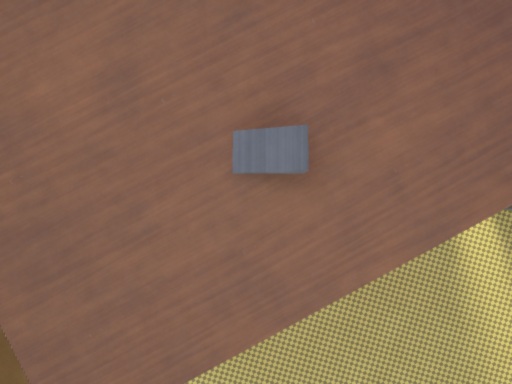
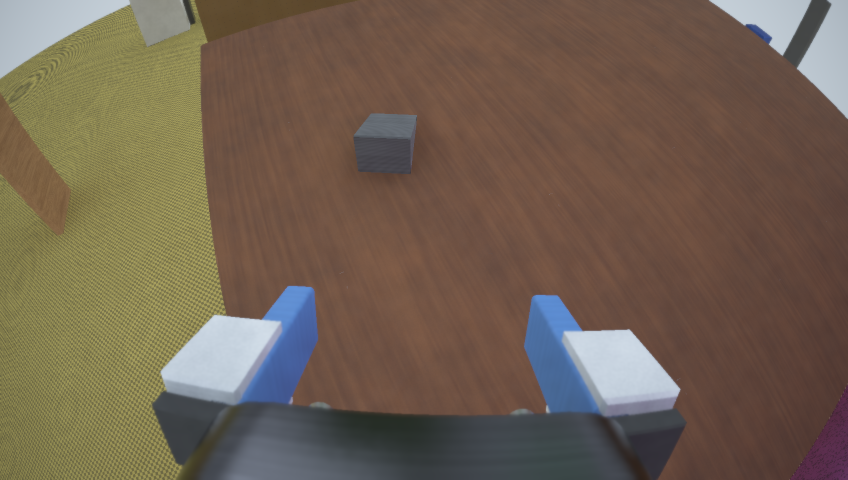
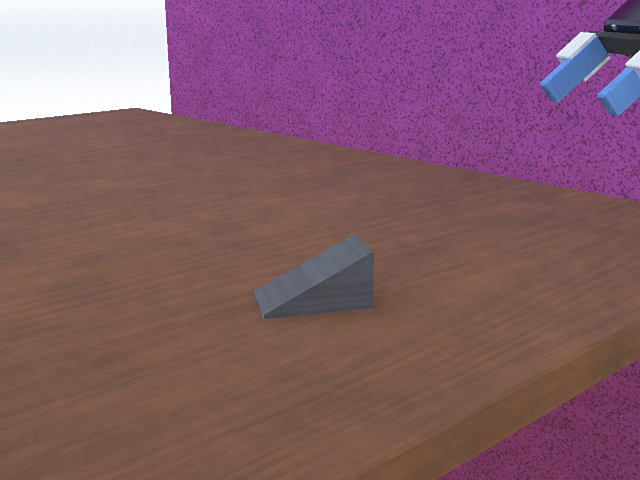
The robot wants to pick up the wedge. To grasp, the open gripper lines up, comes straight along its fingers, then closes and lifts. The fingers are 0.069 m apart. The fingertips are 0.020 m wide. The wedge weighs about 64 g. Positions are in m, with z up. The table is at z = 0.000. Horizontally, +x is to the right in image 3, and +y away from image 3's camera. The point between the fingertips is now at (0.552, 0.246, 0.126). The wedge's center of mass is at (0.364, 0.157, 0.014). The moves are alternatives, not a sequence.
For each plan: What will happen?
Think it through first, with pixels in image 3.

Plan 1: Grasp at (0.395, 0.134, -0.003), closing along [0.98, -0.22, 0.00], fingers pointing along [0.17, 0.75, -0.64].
Open fingertips: (322, 312) and (425, 321)
Their height above the table: -0.003 m
Way in: a finger hits the wedge at (306, 290).
Answer: A finger hits the wedge on the way in.

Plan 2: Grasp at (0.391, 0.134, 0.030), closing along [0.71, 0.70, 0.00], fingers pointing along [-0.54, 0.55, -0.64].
Open fingertips: (330, 282) and (402, 258)
Their height above the table: 0.030 m
Way in: clear.
The fingers overlap it by 0.003 m from their tips.
They meet a corner or a slope.
That's too steep for friction to hold.
Answer: It slips out as the fingers close.

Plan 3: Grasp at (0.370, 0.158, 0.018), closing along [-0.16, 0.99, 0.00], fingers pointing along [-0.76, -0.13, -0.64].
Open fingertips: (326, 259) and (345, 292)
Their height above the table: 0.018 m
Way in: clear.
The fingers overlap it by 0.030 m from their tips.
Width at the pads: 0.045 m
Once gripped, the pads press on it head-on.
Weight: about 64 g
Center of mass: (326, 282)
The pads can hold that.
Answer: It's held firmly, and lifts cleanly.

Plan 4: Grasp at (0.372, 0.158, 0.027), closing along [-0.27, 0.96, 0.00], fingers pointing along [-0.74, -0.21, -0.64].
Open fingertips: (324, 248) and (354, 278)
Their height above the table: 0.027 m
Way in: clear.
The fingers overlap it by 0.022 m from their tips.
Width at the pads: 0.044 m
Once gripped, the pads press on it head-on.
Weight: about 64 g
Center of mass: (326, 282)
The pads can hold that.
Answer: It's held firmly, and lifts cleanly.

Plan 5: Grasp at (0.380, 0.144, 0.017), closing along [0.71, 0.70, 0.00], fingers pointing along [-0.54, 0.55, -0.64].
Open fingertips: (313, 297) and (384, 272)
Their height above the table: 0.017 m
Way in: clear.
The fingers overlap it by 0.023 m from their tips.
They meet a corner or a slope.
That's too steep for friction to hold.
Answer: It slips out as the fingers close.

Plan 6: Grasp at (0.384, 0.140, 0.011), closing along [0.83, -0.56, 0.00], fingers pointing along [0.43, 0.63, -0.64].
Open fingertips: (313, 285) and (401, 305)
Their height above the table: 0.011 m
Way in: a finger hits the wedge at (295, 286).
Answer: A finger hits the wedge on the way in.

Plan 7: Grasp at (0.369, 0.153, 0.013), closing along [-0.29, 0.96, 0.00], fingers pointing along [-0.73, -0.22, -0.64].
Open fingertips: (319, 268) and (350, 302)
Their height above the table: 0.013 m
Way in: clear.
The fingers overlap it by 0.035 m from their tips.
Width at the pads: 0.045 m
Once gripped, the pads press on it head-on.
Weight: about 64 g
Center of mass: (326, 282)
The pads can hold that.
Answer: It's held firmly, and lifts cleanly.

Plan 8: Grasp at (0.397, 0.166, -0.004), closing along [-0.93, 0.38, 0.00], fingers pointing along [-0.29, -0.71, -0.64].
Open fingertips: (327, 295) and (420, 308)
Their height above the table: -0.004 m
Way in: a finger hits the table at (335, 280).
Answer: A finger hits the table on the way in.
